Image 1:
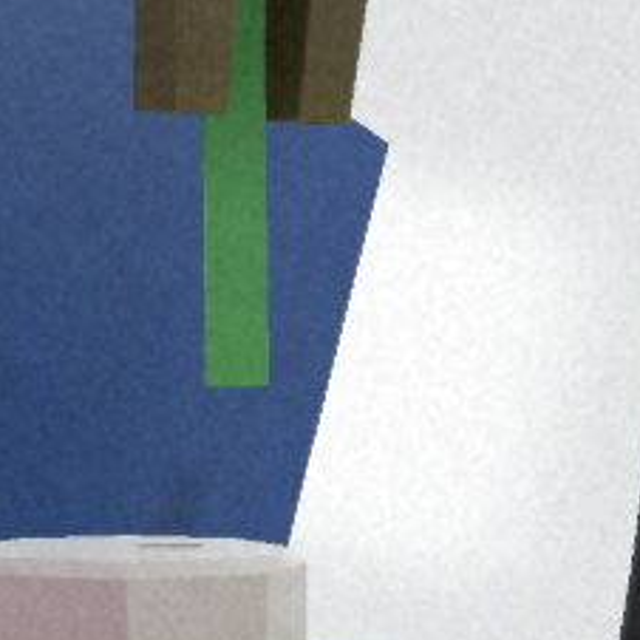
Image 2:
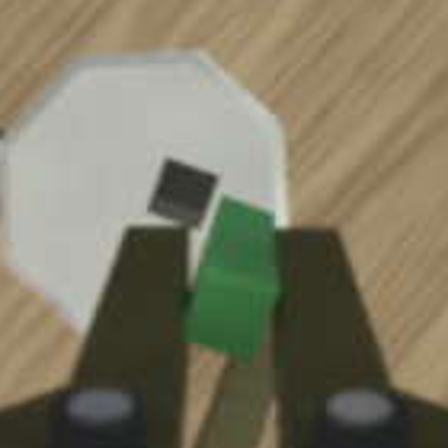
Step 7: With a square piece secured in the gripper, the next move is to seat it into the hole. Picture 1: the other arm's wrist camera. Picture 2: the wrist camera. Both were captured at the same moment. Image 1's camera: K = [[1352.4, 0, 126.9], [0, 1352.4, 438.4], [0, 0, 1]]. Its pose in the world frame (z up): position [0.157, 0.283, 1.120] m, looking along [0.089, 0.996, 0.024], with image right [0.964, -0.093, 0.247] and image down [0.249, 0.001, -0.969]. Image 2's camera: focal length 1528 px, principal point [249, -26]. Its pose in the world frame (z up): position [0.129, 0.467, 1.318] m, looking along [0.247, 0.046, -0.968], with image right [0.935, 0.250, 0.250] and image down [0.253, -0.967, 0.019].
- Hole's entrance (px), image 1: [170, 545]
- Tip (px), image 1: [236, 385]
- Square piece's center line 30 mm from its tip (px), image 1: [233, 136]
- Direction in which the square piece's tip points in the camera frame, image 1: [0.01, 1.00, 0.02]
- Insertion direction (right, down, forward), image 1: [0.00, 1.00, 0.00]
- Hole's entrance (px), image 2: [183, 194]
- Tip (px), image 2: [238, 230]
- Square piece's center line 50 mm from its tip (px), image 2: [229, 305]
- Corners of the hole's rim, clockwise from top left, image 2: [165, 156], [220, 176], [200, 231], [145, 211]
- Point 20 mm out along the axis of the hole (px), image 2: [177, 210]
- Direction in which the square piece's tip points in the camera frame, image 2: [0.01, 0.03, 1.00]
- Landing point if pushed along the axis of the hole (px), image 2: [238, 213]
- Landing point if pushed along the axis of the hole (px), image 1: [236, 545]
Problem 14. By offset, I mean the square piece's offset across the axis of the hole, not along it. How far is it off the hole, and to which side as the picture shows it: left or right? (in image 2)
7.6 mm to the right
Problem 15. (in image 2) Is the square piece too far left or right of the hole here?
right
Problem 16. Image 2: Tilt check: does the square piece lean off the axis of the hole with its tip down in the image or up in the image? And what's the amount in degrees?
Up, 1 deg
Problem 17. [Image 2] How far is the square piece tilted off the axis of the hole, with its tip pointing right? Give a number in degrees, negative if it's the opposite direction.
1
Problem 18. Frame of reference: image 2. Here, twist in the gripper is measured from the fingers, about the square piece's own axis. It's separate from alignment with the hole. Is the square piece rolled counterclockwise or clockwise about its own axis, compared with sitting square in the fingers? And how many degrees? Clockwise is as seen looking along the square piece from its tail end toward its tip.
Clockwise, 19 deg
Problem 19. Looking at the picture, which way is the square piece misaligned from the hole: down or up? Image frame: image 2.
Down
